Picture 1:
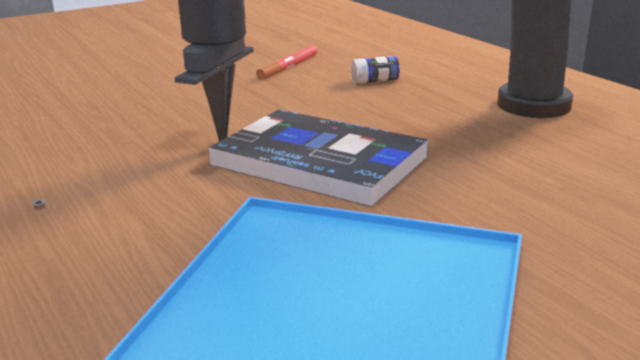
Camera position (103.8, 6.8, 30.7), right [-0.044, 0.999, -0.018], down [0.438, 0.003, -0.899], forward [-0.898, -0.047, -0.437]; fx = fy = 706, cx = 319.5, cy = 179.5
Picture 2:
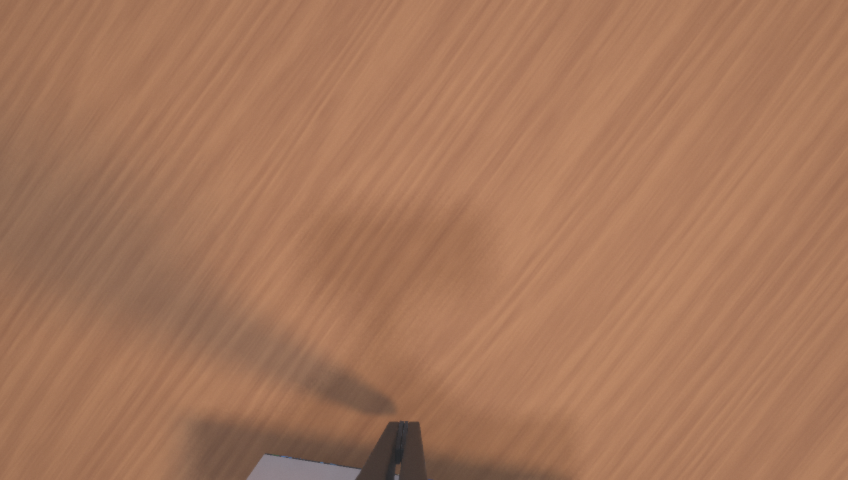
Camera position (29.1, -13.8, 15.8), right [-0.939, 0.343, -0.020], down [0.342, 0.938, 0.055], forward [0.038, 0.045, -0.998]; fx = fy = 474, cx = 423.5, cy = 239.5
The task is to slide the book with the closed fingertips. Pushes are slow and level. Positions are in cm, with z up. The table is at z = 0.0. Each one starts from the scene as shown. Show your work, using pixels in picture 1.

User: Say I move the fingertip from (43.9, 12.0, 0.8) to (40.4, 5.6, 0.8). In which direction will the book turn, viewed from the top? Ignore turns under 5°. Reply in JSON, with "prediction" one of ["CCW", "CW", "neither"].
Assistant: Center of mass: (319, 152)
Path: (407, 186) to (341, 171)
Looking along the push, its line passes 2.5 cm left of the center of mass.
Pushing on the left turns it clockwise.
Answer: {"prediction": "CW"}

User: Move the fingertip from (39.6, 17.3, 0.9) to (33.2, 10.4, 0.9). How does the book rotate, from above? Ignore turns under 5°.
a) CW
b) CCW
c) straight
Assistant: Center of mass: (319, 152)
Path: (458, 166) to (386, 141)
Looking along the push, its line passes 7.0 cm right of the center of mass.
Pushing on the right turns it counterclockwise.
Answer: b

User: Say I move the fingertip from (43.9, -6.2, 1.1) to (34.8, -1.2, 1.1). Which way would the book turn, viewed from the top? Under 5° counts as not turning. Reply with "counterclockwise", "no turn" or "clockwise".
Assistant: Center of mass: (319, 152)
Path: (216, 183) to (278, 146)
Looking along the push, its line passes 4.6 cm left of the center of mass.
Pushing on the left turns it clockwise.
Answer: clockwise

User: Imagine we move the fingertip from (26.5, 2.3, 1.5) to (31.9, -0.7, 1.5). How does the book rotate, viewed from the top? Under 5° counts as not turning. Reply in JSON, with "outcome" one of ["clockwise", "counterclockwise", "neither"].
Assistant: Center of mass: (319, 152)
Path: (314, 115) to (285, 132)
Looking along the push, its line passes 5.6 cm right of the center of mass.
Pushing on the right turns it counterclockwise.
Answer: {"outcome": "counterclockwise"}

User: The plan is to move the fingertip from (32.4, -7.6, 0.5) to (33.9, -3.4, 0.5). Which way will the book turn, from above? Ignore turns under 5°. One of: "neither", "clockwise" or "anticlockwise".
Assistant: Center of mass: (319, 152)
Path: (223, 142) to (259, 147)
The line of the push goes through the center of mass.
That leaves almost no lever to turn it.
Answer: neither

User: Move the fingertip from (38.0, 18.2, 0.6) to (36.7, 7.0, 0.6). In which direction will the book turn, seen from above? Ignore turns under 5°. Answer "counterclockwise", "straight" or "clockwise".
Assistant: Center of mass: (319, 152)
Path: (464, 163) to (354, 157)
The line of the push goes through the center of mass.
That leaves almost no lever to turn it.
Answer: straight
